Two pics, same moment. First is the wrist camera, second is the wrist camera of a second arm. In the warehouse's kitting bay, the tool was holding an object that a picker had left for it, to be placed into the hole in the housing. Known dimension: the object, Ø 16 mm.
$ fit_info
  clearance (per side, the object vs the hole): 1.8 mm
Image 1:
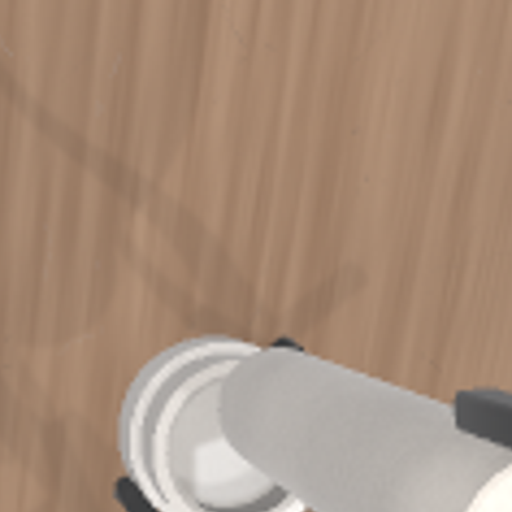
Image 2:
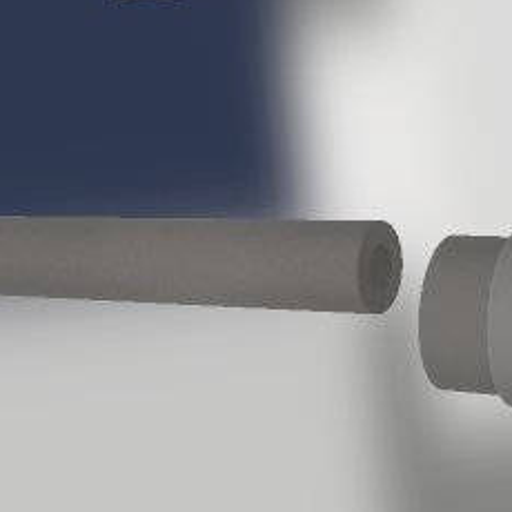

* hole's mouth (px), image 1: [242, 449]
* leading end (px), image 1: [277, 407]
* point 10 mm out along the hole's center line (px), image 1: [257, 458]
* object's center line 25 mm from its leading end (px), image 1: [316, 428]
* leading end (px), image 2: [380, 267]
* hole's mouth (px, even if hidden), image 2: [450, 311]
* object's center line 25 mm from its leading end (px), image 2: [258, 263]
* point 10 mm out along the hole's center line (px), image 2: [395, 308]
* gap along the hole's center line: 15.0 mm
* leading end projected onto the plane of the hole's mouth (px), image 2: [461, 271]
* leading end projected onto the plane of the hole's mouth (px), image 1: [254, 396]
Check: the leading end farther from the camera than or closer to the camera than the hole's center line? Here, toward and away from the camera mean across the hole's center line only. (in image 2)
farther
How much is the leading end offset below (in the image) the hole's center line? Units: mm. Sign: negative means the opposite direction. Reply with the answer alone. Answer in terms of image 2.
-6.7
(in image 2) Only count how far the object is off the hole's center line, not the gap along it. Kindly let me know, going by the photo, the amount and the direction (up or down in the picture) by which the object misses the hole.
Up, 6.7 mm
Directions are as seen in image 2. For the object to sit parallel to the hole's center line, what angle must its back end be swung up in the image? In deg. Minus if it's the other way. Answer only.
0.9
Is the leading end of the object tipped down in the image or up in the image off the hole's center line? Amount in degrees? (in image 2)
0.9° up
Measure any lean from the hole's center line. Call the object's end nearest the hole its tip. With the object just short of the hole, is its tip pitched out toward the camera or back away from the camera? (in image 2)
Out toward the camera
